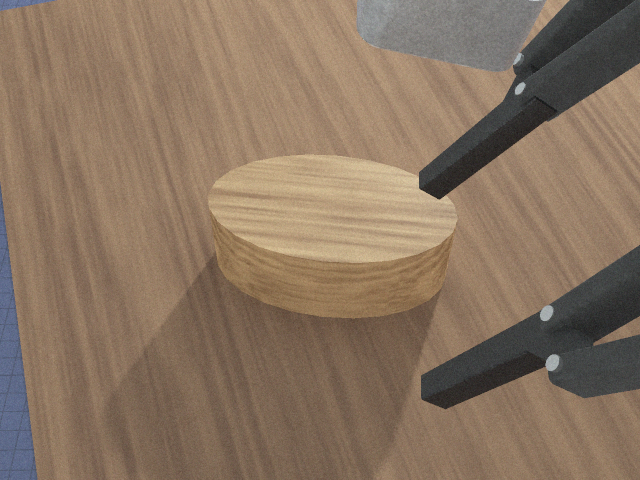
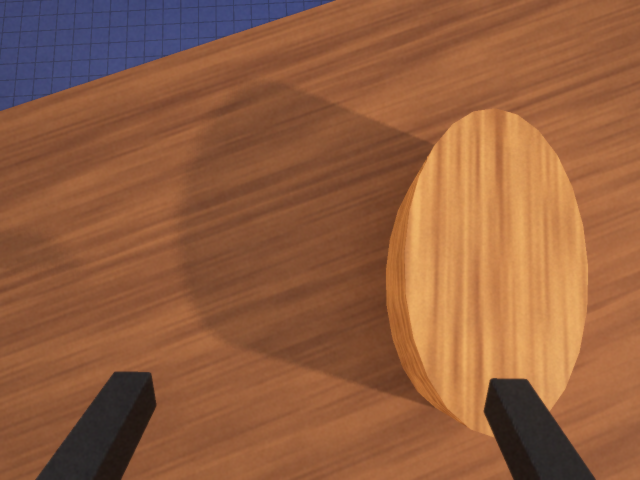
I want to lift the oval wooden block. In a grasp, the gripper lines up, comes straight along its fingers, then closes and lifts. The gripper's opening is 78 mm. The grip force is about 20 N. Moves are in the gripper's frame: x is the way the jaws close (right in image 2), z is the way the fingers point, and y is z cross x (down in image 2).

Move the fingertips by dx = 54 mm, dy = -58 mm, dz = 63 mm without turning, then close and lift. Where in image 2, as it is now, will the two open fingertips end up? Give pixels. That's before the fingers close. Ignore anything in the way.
(371, 106) and (620, 109)

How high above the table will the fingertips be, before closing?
52 mm

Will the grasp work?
No

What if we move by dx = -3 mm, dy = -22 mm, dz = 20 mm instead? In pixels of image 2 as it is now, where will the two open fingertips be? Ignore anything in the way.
(157, 269) and (460, 274)

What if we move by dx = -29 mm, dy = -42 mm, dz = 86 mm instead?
(143, 141) and (350, 145)
